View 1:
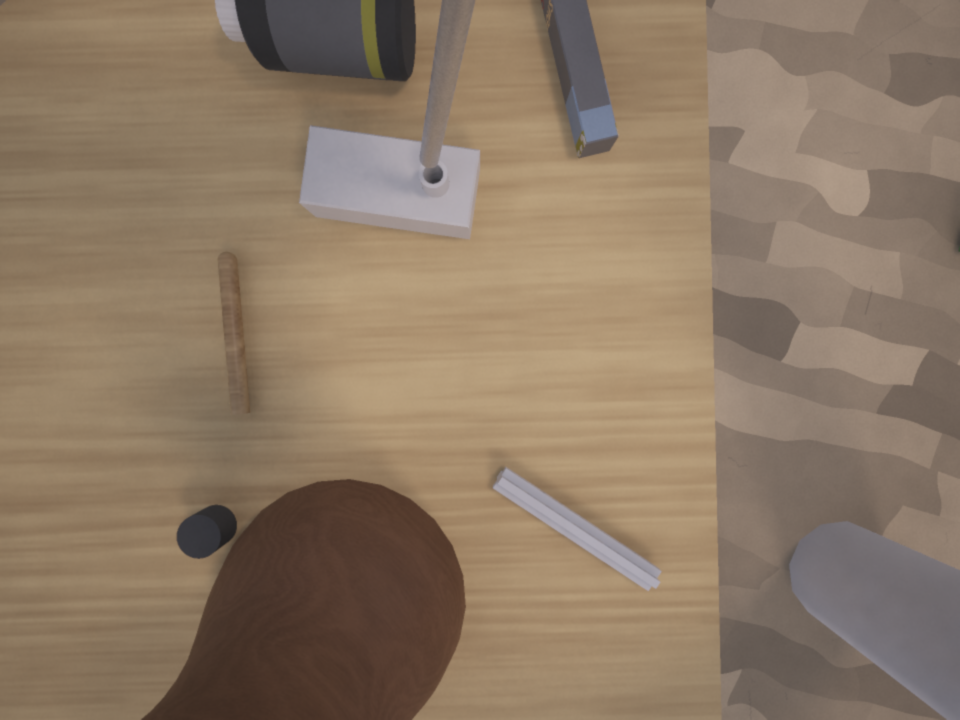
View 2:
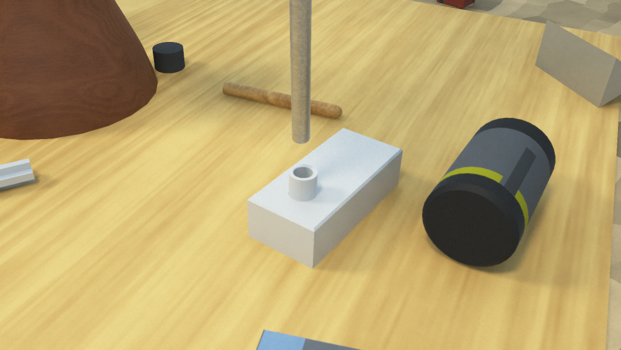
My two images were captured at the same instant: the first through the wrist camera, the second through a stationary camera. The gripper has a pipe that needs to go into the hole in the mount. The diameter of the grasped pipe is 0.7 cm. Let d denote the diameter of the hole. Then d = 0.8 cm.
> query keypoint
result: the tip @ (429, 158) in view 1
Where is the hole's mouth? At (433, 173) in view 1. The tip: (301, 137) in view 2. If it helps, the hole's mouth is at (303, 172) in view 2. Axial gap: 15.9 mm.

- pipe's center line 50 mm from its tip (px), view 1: (448, 56)
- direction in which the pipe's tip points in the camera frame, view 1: [-0.21, 0.07, 0.98]
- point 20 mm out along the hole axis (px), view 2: (304, 128)
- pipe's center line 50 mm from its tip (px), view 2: (300, 25)
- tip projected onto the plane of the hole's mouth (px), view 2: (300, 171)
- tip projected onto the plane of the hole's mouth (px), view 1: (433, 176)

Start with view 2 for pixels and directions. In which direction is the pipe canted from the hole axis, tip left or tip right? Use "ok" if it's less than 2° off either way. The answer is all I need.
ok

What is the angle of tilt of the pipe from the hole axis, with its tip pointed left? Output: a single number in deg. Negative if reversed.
-1.1

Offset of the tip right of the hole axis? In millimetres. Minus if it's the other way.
-1

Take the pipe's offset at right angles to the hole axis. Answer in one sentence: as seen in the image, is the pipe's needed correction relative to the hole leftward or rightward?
Its needed correction is rightward.

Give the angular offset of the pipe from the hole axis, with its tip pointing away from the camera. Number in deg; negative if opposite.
12.9

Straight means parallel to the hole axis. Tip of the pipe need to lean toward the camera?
Yes
